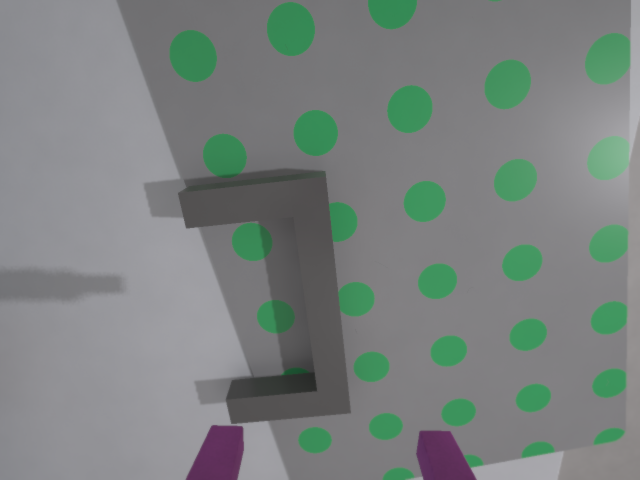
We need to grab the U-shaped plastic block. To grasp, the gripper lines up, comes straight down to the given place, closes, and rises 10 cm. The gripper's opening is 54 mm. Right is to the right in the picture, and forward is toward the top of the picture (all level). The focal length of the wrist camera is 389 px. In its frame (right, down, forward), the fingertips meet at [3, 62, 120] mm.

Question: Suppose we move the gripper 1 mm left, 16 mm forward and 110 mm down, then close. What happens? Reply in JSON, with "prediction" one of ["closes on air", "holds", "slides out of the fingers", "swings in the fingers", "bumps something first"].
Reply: {"prediction": "holds"}

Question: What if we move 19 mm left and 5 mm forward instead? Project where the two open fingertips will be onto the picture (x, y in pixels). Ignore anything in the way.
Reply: [180, 426] and [357, 431]

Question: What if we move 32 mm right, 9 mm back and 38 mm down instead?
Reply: [339, 381] and [469, 384]

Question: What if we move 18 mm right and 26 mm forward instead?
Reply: [300, 368] and [486, 373]

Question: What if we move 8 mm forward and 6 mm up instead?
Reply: [238, 435] and [424, 439]

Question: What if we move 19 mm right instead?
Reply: [306, 438] and [480, 442]

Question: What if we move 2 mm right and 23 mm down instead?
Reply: [260, 388] and [407, 391]

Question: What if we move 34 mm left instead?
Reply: [134, 439] and [308, 443]
